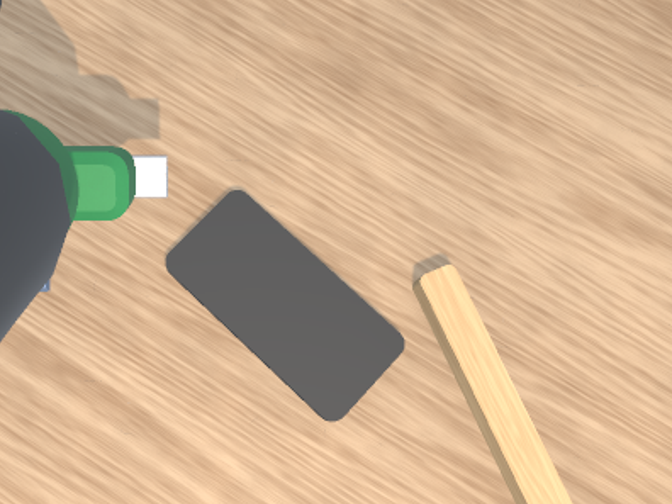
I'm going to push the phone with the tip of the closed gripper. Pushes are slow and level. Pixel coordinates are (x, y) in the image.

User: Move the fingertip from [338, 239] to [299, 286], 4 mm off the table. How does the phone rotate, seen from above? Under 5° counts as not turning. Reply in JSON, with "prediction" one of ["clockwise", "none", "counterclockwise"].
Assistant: {"prediction": "none"}
